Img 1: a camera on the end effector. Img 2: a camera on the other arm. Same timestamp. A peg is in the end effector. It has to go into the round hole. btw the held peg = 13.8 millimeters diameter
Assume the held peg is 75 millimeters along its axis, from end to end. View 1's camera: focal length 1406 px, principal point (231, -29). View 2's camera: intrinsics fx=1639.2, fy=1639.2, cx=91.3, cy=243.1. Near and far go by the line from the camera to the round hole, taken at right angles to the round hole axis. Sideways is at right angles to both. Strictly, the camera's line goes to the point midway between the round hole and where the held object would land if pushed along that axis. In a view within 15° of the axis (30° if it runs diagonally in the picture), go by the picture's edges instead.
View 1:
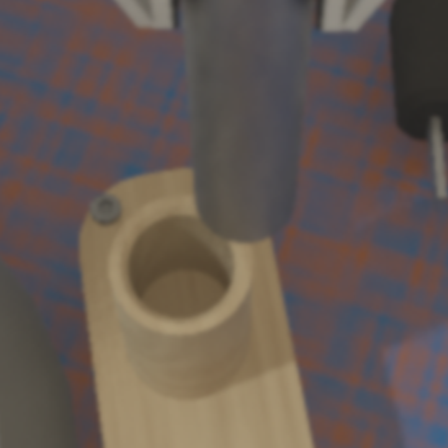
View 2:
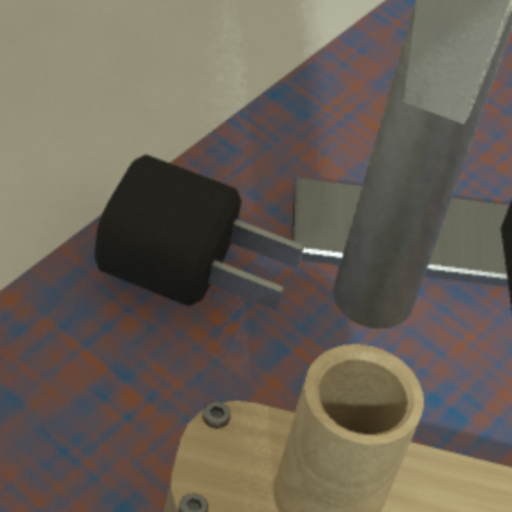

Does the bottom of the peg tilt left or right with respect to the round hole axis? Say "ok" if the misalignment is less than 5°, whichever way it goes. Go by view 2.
ok
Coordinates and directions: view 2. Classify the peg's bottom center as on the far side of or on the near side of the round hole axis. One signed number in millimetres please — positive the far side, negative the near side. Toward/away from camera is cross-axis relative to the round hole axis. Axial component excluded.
9.3
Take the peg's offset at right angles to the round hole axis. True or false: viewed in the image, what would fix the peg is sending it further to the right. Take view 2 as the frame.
True
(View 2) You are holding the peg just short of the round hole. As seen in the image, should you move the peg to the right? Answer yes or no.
Yes
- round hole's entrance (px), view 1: (181, 263)
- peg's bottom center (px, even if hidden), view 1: (244, 197)
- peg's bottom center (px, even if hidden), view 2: (372, 299)
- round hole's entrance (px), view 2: (364, 393)
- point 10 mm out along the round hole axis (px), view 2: (376, 359)
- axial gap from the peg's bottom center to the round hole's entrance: 13.5 mm
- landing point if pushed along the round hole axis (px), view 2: (356, 345)
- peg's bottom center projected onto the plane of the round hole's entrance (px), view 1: (244, 233)
